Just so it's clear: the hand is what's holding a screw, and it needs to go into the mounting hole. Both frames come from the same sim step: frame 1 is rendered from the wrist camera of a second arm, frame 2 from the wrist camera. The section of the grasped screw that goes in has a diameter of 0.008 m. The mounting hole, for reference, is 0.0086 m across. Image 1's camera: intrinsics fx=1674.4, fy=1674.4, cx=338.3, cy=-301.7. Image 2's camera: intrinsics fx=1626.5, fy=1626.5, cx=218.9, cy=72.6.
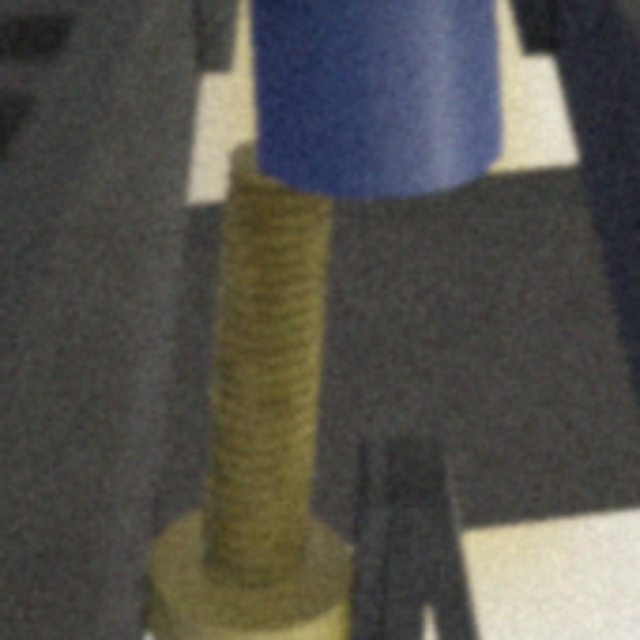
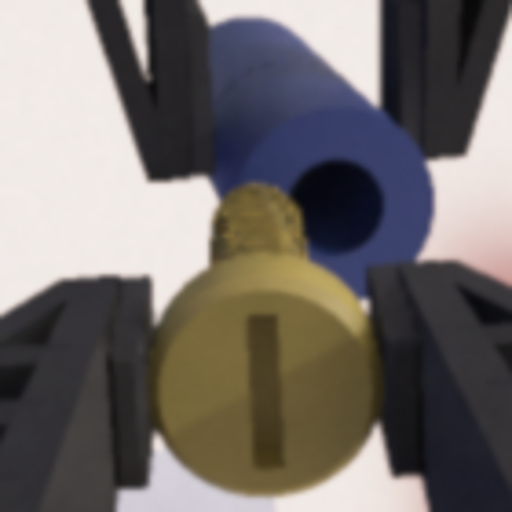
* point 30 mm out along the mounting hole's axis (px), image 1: (402, 540)
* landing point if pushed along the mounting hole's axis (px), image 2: (254, 224)
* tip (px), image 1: (281, 155)
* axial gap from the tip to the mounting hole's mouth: 1 mm
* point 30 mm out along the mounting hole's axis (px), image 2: (420, 321)
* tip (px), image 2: (255, 226)
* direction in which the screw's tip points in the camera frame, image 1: [0.07, -0.99, -0.12]

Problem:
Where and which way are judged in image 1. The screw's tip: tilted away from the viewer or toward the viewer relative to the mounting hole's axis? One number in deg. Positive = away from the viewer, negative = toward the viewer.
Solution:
-1

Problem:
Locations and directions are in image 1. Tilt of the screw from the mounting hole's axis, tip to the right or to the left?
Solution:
right

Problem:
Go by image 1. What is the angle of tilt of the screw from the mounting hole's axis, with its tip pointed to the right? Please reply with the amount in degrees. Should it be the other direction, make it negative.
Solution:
7
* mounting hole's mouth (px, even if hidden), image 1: (380, 147)
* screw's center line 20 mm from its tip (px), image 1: (262, 416)
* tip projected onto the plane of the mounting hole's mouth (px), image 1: (281, 147)
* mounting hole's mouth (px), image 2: (335, 207)

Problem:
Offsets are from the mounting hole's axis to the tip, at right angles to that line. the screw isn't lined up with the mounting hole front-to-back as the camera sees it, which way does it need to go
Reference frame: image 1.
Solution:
forward, toward the camera

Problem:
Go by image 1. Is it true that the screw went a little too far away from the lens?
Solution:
Yes
